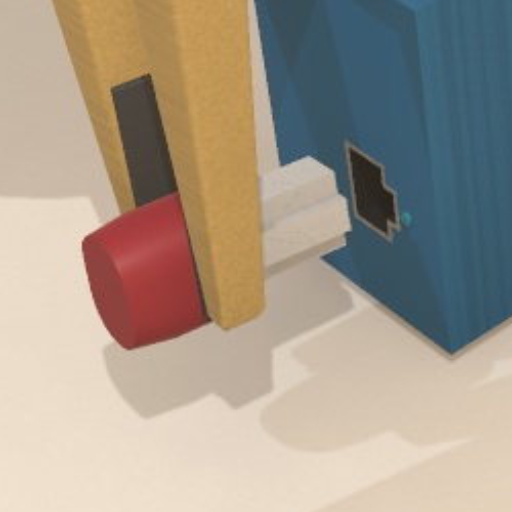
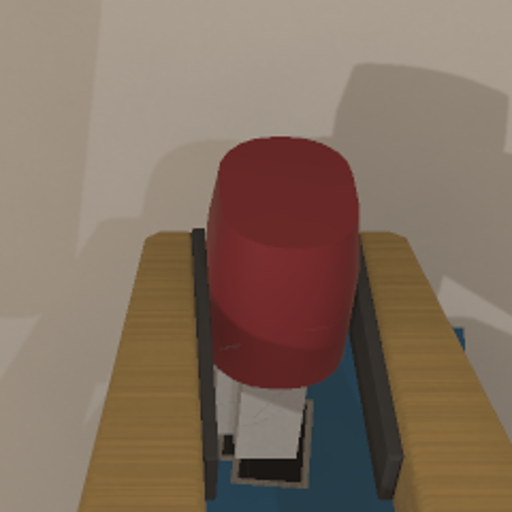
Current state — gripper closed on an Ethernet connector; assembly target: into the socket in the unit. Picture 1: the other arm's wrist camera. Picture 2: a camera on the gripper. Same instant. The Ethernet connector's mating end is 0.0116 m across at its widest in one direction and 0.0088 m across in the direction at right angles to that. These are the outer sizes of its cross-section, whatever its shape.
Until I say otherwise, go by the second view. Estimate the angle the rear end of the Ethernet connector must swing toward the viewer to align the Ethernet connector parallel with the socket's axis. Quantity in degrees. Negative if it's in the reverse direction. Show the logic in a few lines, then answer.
If it were straight, the Ethernet connector would be seen about 43° from end-on
It's seen about 39° from end-on
Its rear end leans 43 - 39 = 4° toward the viewer, so its tip points away from the viewer
=> -4
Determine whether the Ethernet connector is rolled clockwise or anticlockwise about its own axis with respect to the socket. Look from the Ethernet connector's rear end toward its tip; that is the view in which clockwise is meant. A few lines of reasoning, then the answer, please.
Across its tip, its midline runs from (222,417) to (300,417)
Matched to the socket, that would run from (222,413) to (300,422)
So it's rolled about 9° anticlockwise
=> anticlockwise
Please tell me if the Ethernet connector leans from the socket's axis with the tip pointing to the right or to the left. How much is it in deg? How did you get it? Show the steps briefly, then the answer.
Tip at (261,417)
30 mm back along its center line: (284,219)
If it were straight, that would be at (256,205)
The difference has a component of 28.1 px to the right
At about 10.53 px/mm, that's 28.1 / 10.53 = 2.7 mm
Its rear end leans asin(2.7 / 30) = 5° that way, so its tip points to the left
=> left, 5°
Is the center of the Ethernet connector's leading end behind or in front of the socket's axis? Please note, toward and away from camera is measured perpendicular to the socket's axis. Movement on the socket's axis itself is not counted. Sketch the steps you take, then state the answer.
The second view: tip at (261,417), socket at (273,440)
The first view: tip at (329,199), socket at (368,191)
Let g be the gap along the axis, d the offset away from the second view's camera, and s the offset to the right in the second view
s ≈ -1.3 mm
In the second view it looks 2.5 mm out along the axis: 0.66 g + 0.75 d + 0.01 s = 2.5
In the first view it looks -1.7 mm across the axis (down is positive): 0.79 d - 0.61 s = -1.7
Solving: g = 7.4 mm, d = -3.2 mm
=> in front
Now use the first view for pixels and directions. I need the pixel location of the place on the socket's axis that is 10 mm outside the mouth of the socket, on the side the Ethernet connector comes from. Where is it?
(312,223)
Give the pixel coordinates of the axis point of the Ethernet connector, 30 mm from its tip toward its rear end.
(133,282)
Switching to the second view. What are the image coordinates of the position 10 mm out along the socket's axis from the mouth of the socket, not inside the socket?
(272,381)
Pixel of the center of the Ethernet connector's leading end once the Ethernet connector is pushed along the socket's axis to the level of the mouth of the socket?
(262,461)
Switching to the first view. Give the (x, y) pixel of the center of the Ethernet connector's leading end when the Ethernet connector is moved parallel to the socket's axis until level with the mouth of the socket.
(371,176)
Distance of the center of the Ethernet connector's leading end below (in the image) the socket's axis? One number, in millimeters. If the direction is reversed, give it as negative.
-1.8
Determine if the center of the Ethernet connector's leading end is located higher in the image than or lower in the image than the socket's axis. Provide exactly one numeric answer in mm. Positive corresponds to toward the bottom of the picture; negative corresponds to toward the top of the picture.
-1.8
